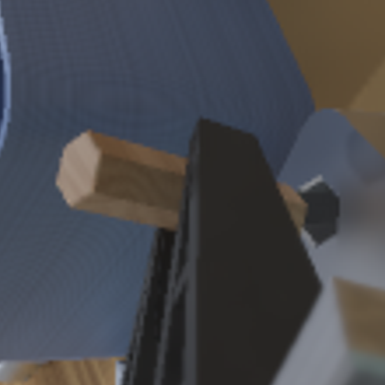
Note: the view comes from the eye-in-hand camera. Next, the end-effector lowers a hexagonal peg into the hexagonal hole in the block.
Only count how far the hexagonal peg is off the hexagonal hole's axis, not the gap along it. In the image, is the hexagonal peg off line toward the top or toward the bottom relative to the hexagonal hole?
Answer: Toward the bottom
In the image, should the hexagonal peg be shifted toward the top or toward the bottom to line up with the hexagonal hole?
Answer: Toward the top
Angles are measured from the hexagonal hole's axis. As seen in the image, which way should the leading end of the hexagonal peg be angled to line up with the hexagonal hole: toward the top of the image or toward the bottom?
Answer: top
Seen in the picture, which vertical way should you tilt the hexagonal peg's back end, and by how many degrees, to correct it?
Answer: Down, 9°
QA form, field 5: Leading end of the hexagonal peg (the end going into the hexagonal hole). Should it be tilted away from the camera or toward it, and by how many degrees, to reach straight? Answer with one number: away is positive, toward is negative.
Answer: -8°
